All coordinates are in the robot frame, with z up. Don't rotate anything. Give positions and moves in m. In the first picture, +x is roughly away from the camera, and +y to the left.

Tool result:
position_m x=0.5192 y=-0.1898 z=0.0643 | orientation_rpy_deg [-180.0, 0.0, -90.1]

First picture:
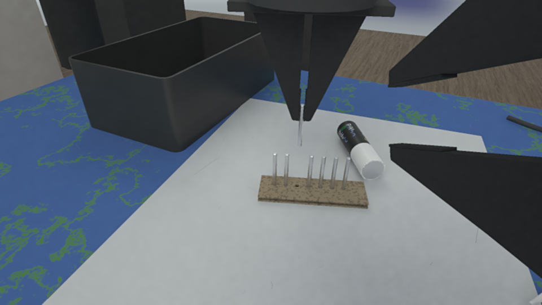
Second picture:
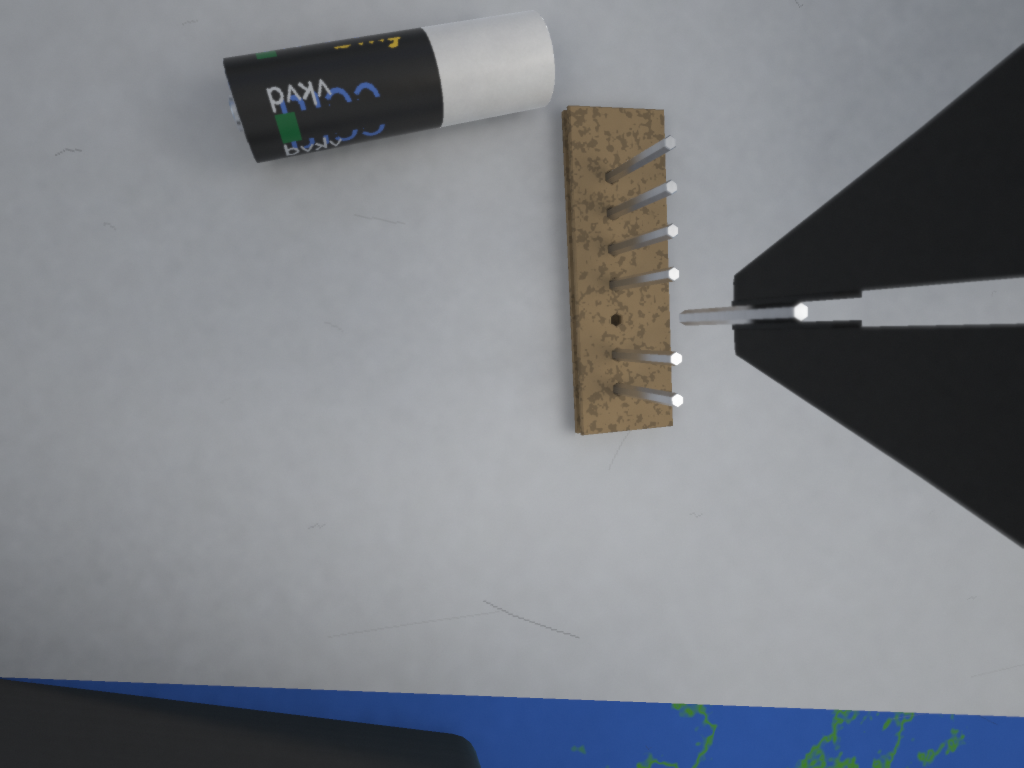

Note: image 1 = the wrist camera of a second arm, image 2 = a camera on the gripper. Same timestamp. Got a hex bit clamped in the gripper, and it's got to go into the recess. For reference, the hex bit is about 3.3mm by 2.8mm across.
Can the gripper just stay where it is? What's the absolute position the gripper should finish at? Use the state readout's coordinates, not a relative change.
x=0.5192 y=-0.1898 z=0.0643
